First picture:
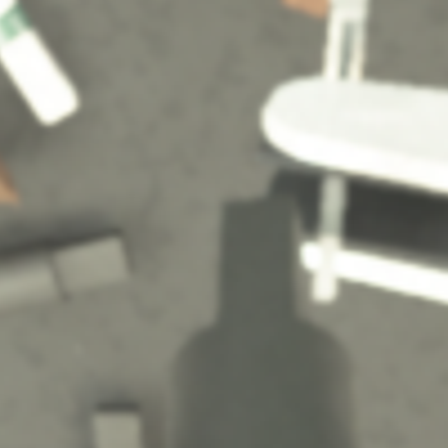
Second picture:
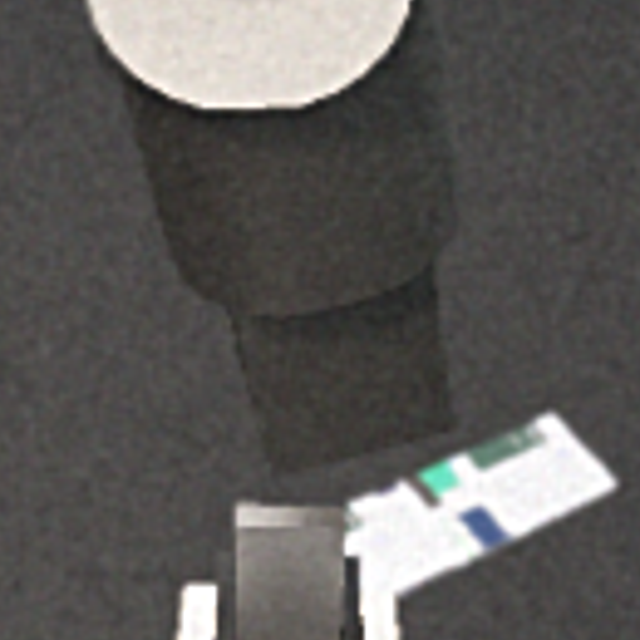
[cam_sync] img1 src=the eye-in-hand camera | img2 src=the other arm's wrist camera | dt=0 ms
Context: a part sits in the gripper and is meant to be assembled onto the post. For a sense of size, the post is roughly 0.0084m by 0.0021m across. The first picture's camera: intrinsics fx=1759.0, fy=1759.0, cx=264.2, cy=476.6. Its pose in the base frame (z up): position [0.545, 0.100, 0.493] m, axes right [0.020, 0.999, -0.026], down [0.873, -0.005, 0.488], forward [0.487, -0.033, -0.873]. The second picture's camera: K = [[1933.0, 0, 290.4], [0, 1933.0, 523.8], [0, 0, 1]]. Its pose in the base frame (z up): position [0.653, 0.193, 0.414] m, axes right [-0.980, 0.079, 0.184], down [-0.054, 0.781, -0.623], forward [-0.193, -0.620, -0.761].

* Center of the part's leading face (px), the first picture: x=267, y=245
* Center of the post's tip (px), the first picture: x=326, y=268
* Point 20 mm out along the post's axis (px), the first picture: x=318, y=366
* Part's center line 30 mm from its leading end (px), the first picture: x=263, y=440
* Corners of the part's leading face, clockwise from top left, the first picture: x=220, y=200, x=294, y=191, x=312, y=288, x=242, y=296
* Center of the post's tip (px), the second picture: x=291, y=516
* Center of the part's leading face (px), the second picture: x=352, y=418
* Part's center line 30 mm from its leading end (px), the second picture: x=293, y=120
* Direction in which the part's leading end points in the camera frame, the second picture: [0.15, 0.60, 0.78]
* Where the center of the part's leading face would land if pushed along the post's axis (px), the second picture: x=350, y=451
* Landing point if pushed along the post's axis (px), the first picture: x=270, y=228
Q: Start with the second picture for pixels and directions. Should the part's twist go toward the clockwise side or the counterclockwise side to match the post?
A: clockwise
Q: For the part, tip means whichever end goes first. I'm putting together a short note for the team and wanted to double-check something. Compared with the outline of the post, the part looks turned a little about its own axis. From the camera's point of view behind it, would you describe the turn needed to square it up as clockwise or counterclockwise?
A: Clockwise
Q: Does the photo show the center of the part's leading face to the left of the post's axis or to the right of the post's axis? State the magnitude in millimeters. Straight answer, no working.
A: Right, 4.4 mm
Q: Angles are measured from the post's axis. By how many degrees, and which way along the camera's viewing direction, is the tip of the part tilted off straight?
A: 4° away from the camera
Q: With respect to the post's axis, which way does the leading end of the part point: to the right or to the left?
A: Right
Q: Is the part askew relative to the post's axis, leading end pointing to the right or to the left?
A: Right
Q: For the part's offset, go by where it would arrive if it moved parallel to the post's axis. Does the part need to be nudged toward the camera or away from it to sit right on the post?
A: Toward it
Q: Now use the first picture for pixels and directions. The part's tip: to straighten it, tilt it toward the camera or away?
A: Away, by 10°.
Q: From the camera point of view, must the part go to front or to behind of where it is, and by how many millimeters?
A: To behind, 4.5 mm
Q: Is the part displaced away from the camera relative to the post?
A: No
